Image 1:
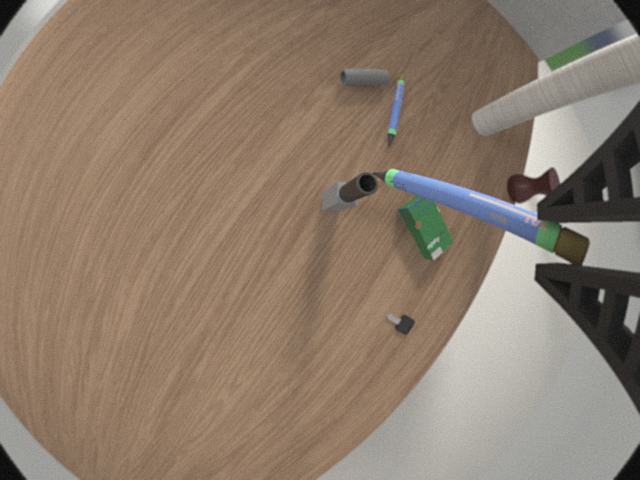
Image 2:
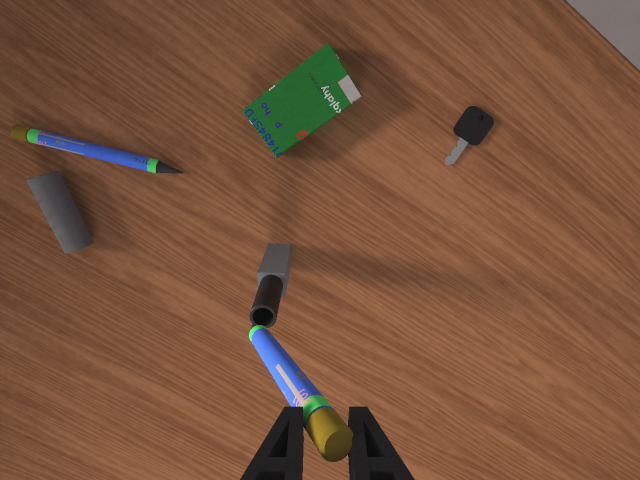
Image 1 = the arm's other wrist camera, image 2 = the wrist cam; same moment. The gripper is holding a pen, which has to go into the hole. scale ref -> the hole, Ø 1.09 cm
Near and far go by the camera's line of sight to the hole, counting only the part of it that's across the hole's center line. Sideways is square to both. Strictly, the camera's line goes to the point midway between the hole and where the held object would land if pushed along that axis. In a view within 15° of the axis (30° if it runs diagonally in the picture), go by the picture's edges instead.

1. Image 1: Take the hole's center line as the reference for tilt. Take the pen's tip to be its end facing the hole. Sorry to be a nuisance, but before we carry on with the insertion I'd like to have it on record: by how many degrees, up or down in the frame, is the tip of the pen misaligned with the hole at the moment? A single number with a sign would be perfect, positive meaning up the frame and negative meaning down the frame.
+25°
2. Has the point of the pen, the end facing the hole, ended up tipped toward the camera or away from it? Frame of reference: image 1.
Toward the camera
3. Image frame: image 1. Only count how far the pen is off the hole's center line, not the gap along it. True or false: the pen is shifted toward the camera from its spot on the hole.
False
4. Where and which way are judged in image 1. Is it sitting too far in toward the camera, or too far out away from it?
Too far out away from it
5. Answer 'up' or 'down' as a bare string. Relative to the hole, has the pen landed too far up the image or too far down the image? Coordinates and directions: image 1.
up
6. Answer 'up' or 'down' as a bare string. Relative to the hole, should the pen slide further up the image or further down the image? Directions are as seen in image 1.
down
